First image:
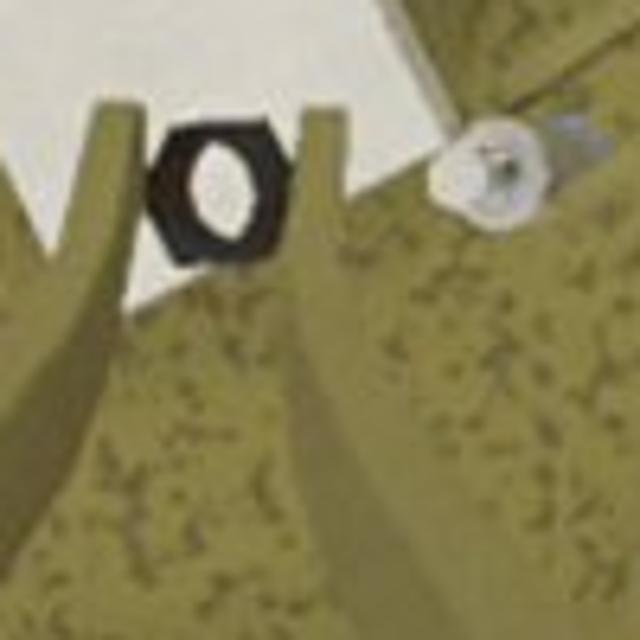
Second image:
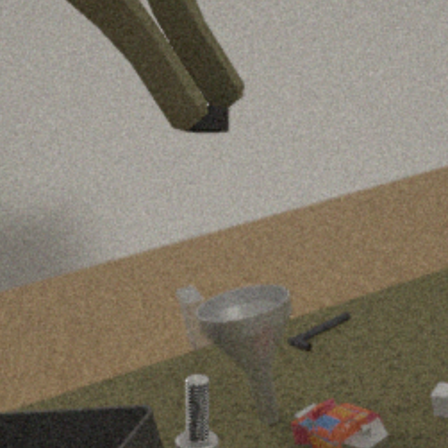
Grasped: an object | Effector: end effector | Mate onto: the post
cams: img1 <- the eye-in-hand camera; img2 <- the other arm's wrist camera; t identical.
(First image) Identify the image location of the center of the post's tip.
(455, 177)

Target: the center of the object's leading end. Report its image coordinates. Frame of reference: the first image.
(236, 186)

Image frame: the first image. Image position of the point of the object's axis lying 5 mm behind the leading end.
(207, 195)

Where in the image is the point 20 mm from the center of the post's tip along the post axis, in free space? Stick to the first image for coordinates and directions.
(401, 183)

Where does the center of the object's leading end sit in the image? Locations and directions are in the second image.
(204, 131)

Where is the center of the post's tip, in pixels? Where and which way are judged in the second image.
(197, 379)

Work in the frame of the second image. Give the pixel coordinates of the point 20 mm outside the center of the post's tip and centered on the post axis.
(197, 302)

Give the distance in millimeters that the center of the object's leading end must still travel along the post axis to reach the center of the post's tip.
60 mm

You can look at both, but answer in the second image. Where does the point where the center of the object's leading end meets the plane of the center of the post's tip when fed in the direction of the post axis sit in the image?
(203, 378)

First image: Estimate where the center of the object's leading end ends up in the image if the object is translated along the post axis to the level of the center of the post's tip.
(440, 167)

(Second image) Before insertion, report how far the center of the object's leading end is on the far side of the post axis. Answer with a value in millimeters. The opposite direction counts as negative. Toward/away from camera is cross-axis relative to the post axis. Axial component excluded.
1

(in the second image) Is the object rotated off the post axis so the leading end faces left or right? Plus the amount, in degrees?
1° right

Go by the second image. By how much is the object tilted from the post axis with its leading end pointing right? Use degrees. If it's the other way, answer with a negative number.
1

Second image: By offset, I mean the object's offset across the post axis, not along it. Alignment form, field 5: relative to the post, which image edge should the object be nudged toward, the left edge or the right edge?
Left edge

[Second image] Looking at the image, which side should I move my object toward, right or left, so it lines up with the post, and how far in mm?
Left, 2 mm

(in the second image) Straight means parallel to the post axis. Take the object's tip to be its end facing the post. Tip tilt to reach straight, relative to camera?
7° away from the camera.

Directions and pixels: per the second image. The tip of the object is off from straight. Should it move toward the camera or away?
away

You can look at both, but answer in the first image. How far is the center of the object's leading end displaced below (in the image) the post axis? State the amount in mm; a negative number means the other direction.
-1

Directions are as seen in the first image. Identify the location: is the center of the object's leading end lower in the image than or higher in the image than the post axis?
Higher
